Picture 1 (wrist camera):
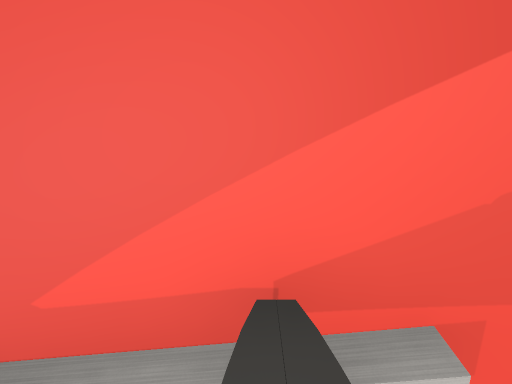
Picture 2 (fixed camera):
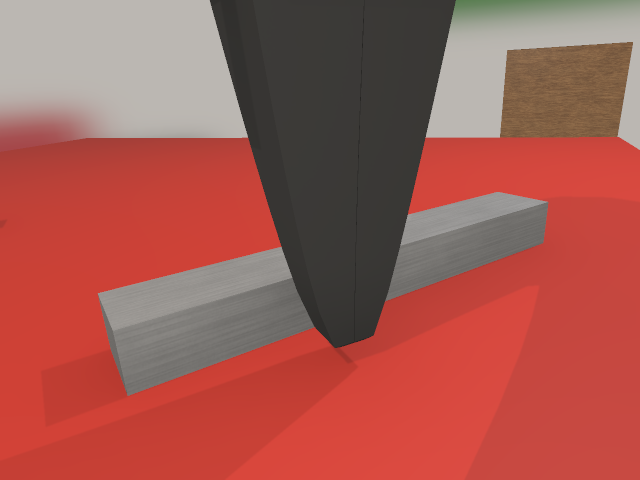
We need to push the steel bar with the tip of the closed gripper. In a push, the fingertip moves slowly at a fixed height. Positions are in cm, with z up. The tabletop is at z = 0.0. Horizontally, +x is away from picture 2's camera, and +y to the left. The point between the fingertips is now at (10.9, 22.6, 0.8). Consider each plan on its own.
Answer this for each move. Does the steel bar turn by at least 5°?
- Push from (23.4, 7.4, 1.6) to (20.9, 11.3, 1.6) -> No
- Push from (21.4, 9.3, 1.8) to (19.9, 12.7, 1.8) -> No
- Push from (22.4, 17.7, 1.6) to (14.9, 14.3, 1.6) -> Yes
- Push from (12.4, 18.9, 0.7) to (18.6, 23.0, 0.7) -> Yes
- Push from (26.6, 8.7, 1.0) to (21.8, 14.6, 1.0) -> No
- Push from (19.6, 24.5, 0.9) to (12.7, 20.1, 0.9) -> Yes
